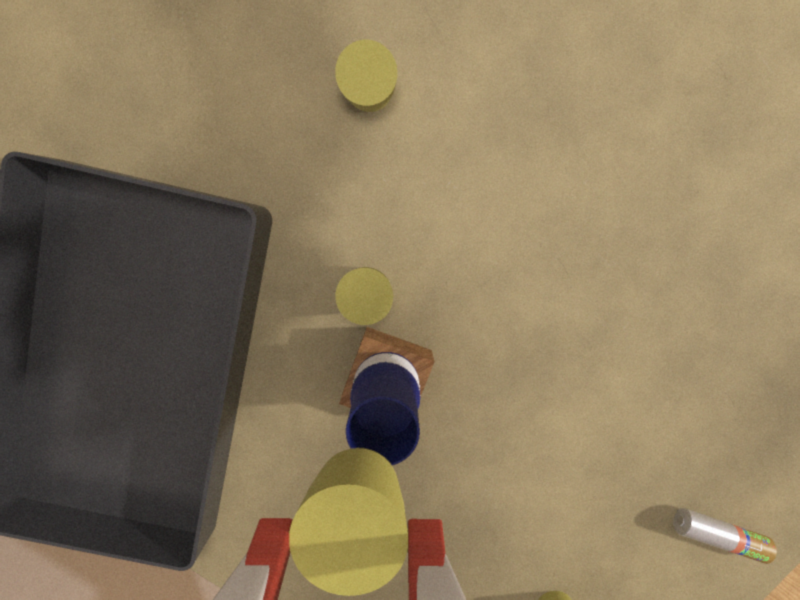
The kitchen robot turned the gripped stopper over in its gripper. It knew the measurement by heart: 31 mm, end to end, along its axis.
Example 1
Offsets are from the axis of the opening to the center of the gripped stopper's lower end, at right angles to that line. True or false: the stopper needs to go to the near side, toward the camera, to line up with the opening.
False
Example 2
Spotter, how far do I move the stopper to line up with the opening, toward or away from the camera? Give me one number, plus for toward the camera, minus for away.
-6 mm
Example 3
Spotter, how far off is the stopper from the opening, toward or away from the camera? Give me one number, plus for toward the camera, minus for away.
+6 mm
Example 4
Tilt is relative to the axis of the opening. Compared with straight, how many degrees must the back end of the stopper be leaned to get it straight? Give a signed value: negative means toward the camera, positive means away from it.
+2°
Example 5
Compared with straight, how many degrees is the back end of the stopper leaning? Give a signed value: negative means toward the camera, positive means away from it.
-2°
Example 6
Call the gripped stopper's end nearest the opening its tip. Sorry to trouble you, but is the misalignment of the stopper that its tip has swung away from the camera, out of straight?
Yes
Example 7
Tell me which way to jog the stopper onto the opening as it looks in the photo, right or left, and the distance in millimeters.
Right, 7 millimeters
